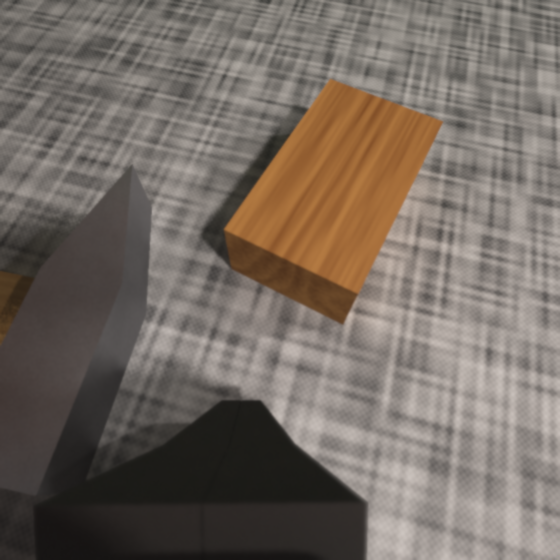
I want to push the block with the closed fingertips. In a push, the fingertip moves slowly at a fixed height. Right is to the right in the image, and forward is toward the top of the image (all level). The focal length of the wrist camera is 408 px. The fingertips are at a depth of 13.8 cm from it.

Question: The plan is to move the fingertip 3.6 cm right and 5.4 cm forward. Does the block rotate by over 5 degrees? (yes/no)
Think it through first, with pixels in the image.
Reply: The push goes from (241, 415) to (338, 273).
In the image, it goes mostly up.
The center of mass is at (336, 196).
The push's line passes right of the center of mass.
Pushing up, right of the center of mass, turns it counterclockwise.
Answer: yes
